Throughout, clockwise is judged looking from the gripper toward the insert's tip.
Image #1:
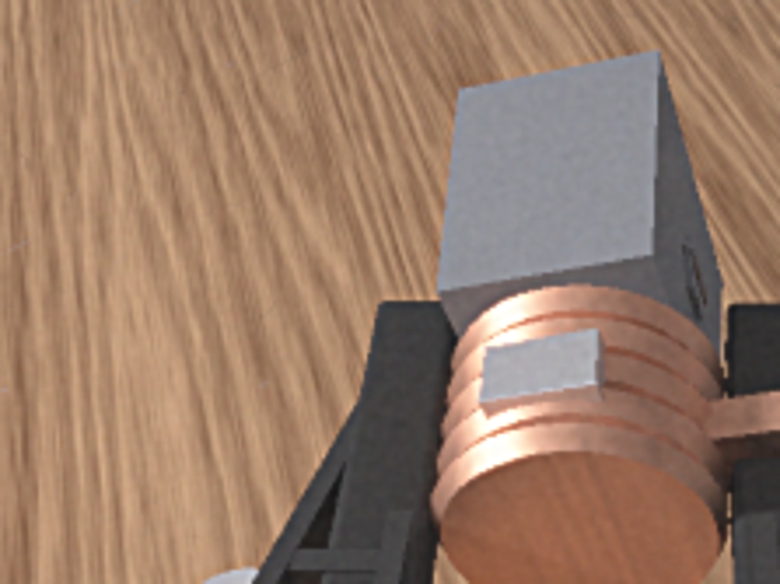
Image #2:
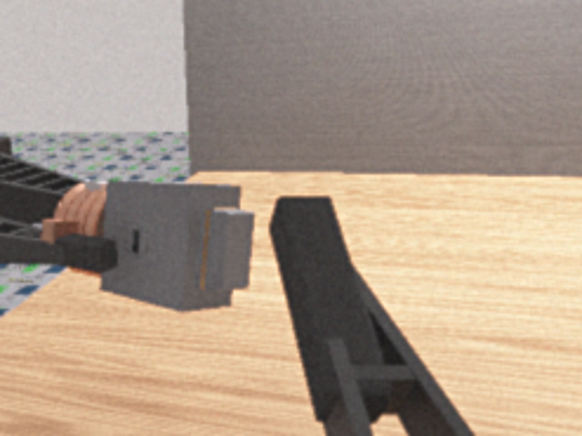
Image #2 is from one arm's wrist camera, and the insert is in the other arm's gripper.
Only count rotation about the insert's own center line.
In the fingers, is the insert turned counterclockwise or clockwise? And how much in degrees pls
Counterclockwise, 13°

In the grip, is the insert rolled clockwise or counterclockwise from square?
Counterclockwise
